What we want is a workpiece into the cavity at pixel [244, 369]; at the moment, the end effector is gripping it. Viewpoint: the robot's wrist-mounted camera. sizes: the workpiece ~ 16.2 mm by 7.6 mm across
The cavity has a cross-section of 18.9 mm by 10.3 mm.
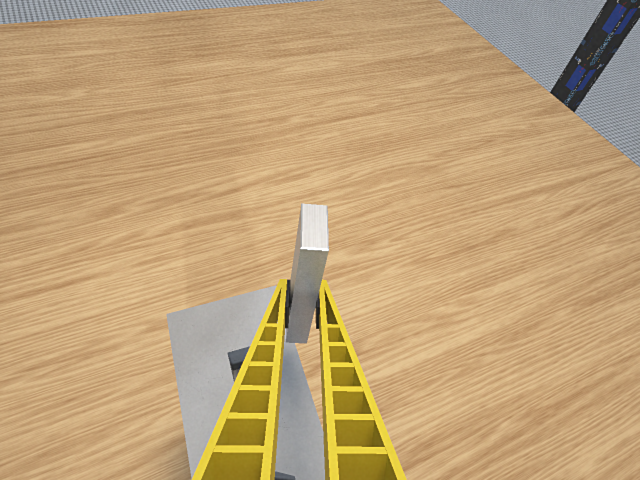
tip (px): (296, 323)
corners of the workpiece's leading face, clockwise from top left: (287, 303), (307, 304), (306, 344), (285, 343)
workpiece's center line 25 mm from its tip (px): (303, 286)
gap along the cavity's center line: 31.1 mm
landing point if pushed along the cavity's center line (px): (296, 357)
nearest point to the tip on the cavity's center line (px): (236, 337)
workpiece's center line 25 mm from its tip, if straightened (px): (296, 287)

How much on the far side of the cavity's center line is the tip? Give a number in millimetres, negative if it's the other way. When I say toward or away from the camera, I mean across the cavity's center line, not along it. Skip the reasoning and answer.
2.1

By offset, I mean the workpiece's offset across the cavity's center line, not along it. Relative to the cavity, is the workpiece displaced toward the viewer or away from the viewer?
Away from the viewer

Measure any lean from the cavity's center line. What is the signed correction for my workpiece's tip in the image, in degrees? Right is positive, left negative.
5°

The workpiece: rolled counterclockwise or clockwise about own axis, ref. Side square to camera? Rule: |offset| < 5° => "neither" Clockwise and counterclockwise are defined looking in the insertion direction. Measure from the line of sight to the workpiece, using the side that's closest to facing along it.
counterclockwise

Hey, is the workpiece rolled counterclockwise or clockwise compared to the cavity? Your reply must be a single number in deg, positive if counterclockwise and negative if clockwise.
-18

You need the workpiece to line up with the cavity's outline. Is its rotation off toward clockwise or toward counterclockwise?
It's off toward clockwise.
